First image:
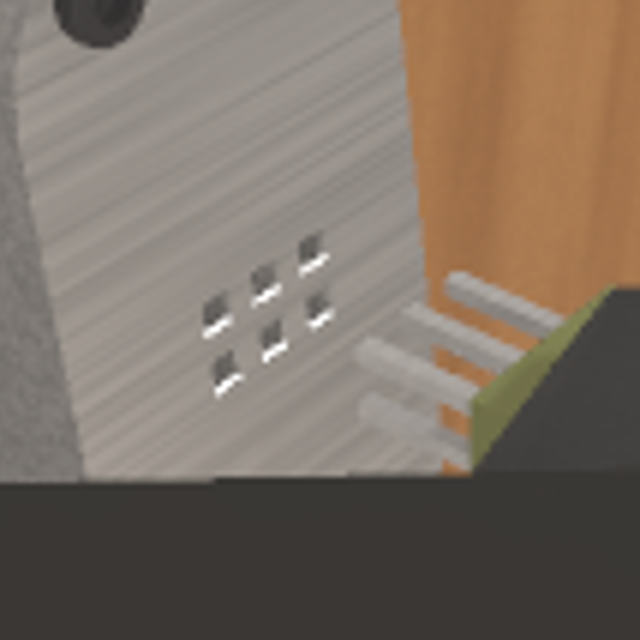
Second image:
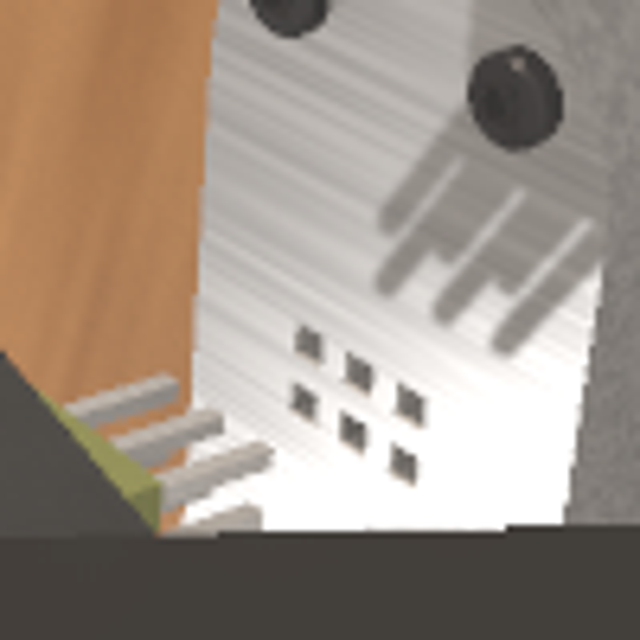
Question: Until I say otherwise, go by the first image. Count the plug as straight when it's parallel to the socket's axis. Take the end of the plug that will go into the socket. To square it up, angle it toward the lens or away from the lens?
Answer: Away from the lens
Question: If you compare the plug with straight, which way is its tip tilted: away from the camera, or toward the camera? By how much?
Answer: Toward the camera, 5 degrees
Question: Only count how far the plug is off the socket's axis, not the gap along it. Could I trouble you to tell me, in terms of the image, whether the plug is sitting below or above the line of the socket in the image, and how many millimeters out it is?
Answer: Above, 1.1 mm
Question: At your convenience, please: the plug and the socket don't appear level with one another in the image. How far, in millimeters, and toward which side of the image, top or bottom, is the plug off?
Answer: Toward the top, 1.1 mm
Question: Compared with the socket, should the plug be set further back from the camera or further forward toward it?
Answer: Further forward
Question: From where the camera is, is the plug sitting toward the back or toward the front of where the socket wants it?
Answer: back
